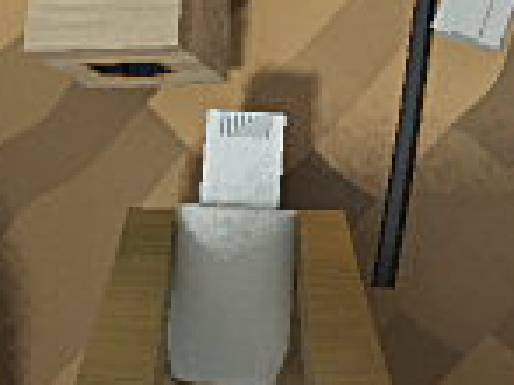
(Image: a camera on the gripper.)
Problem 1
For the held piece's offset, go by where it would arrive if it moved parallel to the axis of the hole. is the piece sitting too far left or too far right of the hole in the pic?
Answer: too far right

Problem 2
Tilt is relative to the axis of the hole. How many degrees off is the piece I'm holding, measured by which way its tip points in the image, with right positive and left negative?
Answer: 3.6°

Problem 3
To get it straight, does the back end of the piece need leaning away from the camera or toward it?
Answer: Toward the camera

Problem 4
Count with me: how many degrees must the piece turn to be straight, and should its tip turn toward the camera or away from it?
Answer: 5.7 degrees, away from the camera.

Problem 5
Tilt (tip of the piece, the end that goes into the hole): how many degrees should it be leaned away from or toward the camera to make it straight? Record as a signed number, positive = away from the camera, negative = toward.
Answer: 5.7°
